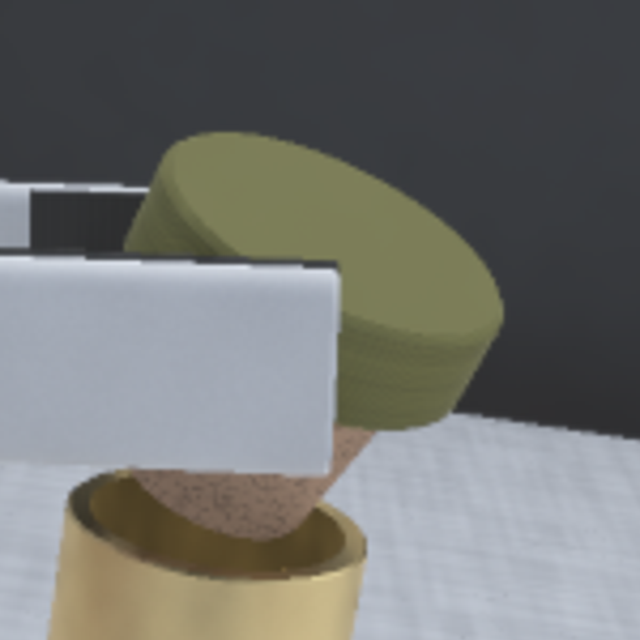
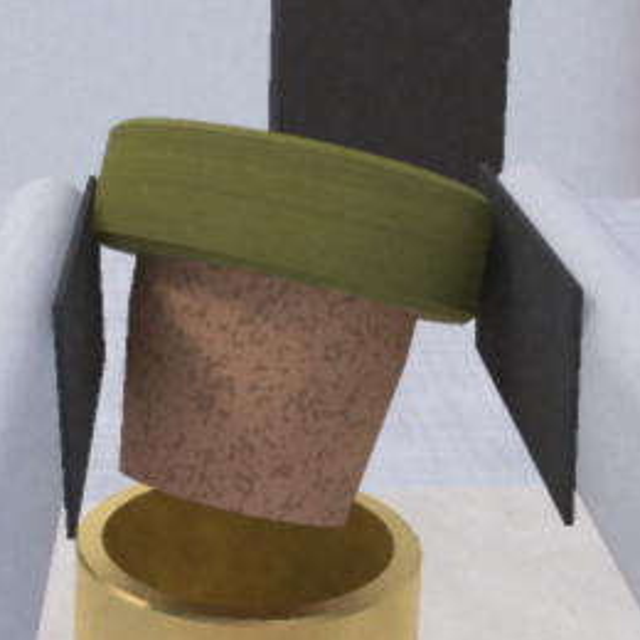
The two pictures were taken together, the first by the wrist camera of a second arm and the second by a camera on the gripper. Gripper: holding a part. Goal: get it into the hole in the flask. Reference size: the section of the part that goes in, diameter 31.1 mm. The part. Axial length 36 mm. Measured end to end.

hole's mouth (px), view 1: [217, 519]
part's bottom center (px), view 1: [212, 472]
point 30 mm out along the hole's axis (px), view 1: [254, 285]
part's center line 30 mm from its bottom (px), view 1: [314, 274]
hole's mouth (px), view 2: [247, 534]
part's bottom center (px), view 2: [231, 494]
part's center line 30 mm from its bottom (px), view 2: [289, 221]
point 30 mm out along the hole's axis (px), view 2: [254, 265]
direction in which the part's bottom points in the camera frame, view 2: [-0.22, 0.96, -0.15]
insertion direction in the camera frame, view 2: [-0.02, 0.99, 0.13]
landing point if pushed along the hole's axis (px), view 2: [230, 540]
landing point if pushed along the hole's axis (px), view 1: [206, 512]
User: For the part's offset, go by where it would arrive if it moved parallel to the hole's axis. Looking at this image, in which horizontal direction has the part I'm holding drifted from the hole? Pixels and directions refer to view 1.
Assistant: To the left.
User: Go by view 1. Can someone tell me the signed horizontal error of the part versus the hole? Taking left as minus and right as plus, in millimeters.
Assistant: -1.5 mm
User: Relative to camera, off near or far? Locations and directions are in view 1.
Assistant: Far
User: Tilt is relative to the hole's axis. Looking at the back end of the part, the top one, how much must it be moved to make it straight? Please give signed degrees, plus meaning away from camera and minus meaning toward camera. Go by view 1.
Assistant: +11.8°
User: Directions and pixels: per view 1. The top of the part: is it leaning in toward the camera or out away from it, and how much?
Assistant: In toward the camera, 11.8 degrees
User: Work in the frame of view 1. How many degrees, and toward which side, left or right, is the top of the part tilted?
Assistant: 15.8 degrees, right
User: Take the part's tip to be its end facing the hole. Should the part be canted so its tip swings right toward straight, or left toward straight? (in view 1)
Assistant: Right
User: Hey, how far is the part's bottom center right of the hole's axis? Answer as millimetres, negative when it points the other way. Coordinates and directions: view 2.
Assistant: -1.8
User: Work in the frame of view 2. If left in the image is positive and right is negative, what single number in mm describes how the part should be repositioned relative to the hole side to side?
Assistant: -1.8 mm
